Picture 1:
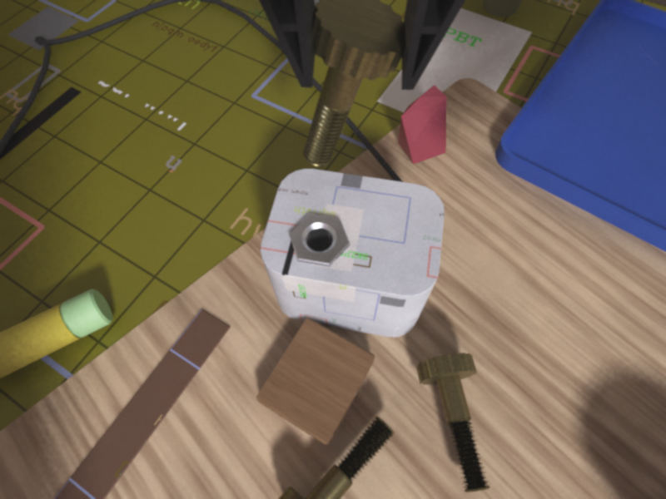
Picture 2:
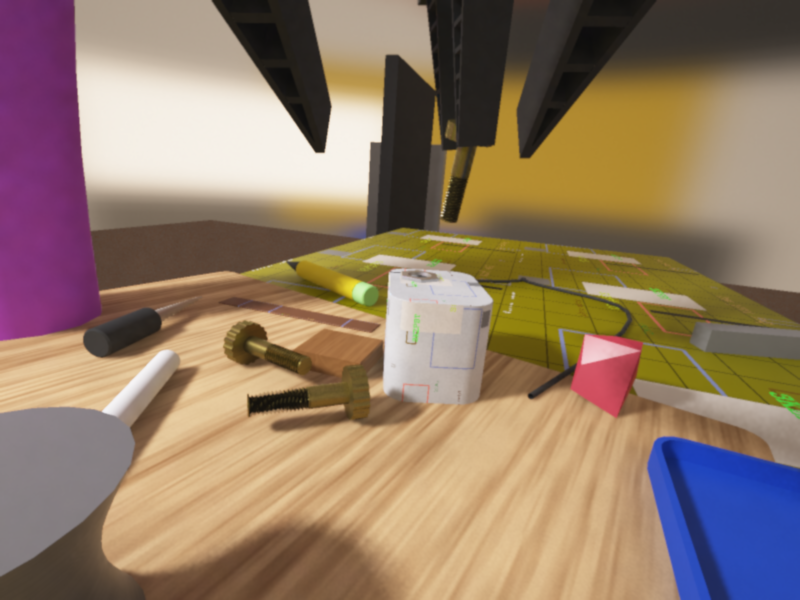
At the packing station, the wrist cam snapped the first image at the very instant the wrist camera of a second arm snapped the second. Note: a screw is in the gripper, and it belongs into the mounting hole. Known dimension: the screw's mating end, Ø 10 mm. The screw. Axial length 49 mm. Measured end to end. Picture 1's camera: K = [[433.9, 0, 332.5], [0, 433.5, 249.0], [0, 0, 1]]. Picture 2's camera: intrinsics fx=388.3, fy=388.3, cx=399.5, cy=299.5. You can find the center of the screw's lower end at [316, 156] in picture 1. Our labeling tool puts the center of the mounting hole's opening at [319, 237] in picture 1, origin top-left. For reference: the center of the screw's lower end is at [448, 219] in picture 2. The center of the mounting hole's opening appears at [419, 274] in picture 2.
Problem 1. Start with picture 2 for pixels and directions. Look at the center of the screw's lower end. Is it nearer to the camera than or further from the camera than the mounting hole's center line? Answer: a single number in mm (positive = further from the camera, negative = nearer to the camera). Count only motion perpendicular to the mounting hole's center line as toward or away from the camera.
4.0

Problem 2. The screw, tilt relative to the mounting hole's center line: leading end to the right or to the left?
left

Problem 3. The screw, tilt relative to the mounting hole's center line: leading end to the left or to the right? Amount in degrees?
7° left

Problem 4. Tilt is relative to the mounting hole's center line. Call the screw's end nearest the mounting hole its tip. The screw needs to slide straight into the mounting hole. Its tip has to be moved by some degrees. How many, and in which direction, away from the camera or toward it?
15 degrees, toward the camera.

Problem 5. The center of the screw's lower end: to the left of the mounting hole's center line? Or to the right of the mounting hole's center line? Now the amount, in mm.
13.3 mm right

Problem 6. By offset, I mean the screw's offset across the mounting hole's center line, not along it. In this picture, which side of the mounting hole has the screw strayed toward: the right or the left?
It has strayed toward the right.
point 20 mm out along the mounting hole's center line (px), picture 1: [316, 209]
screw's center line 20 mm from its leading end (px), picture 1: [332, 111]
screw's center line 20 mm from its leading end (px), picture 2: [457, 184]
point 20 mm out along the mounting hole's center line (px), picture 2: [422, 239]
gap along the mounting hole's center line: 31.4 mm
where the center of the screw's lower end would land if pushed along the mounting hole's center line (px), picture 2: [442, 275]
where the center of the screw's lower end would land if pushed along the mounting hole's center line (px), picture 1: [320, 207]

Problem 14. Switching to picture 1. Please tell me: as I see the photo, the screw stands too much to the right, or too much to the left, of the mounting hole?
Too much to the right

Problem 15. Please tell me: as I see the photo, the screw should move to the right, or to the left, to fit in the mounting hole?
To the left

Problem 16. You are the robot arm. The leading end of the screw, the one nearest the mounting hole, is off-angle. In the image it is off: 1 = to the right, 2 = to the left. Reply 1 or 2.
2

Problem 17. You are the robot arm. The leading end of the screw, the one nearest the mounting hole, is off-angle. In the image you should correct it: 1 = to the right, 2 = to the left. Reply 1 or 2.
1

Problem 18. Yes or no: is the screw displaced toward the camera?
No
